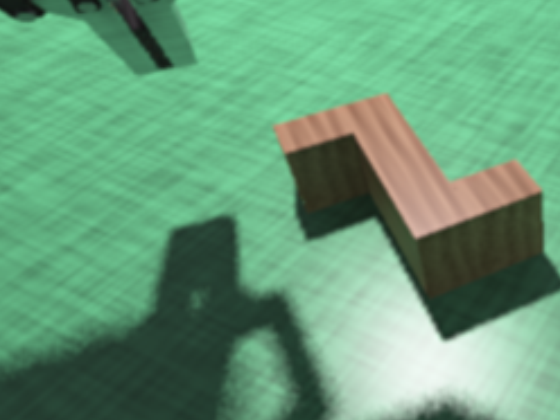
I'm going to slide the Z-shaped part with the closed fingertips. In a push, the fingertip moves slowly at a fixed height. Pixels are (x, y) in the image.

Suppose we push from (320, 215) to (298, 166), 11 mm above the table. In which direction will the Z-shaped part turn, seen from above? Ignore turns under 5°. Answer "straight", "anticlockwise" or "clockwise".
clockwise
